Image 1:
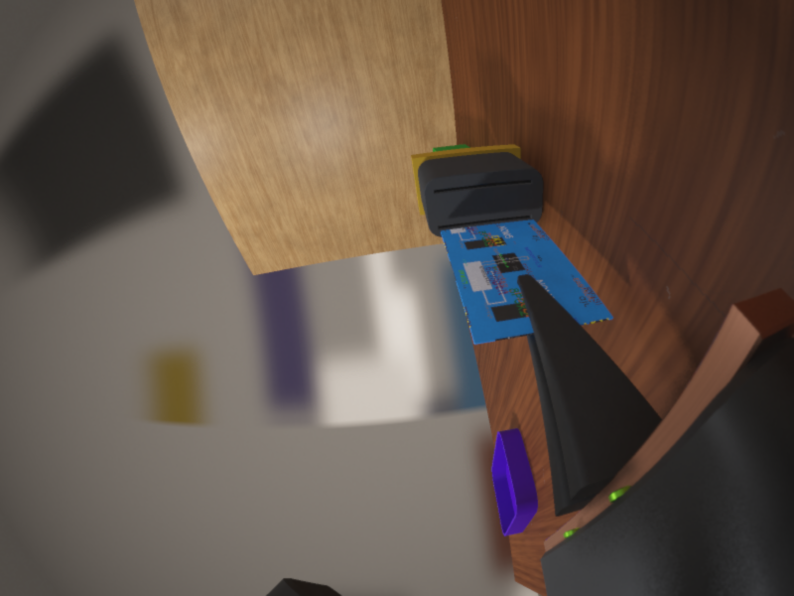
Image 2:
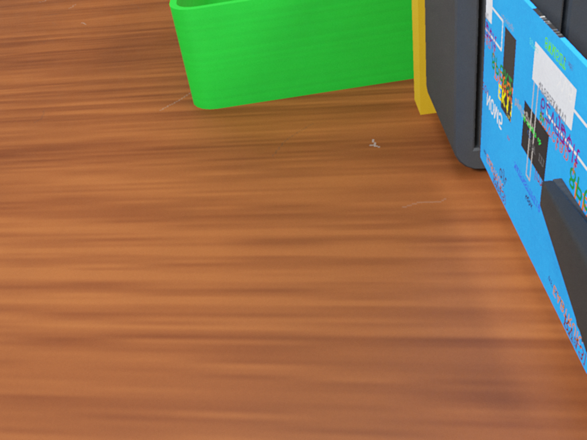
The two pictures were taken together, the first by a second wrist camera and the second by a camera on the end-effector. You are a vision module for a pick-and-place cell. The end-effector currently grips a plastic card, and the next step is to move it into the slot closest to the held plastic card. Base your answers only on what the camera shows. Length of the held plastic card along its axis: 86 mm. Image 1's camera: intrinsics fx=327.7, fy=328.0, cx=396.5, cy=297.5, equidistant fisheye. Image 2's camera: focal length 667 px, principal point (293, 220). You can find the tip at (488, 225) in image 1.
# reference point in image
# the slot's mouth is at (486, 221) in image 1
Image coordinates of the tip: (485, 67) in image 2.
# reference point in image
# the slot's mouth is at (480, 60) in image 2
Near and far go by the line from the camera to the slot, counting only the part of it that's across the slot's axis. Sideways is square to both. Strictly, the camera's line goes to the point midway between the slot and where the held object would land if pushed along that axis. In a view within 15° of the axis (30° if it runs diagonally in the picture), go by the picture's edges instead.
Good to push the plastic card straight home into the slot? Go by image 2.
Yes. It's lined up and straight, so slide it straight in.
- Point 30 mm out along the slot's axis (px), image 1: (501, 246)
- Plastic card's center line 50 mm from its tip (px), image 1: (518, 274)
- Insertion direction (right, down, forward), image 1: [-0.02, -0.60, 0.80]
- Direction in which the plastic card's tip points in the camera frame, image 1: [-0.02, -0.60, 0.80]
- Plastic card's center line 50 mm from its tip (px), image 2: (550, 170)
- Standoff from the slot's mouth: 5 mm
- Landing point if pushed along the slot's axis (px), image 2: (480, 59)
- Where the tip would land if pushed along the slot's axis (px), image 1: (485, 221)

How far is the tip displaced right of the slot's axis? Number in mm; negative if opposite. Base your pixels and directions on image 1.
0
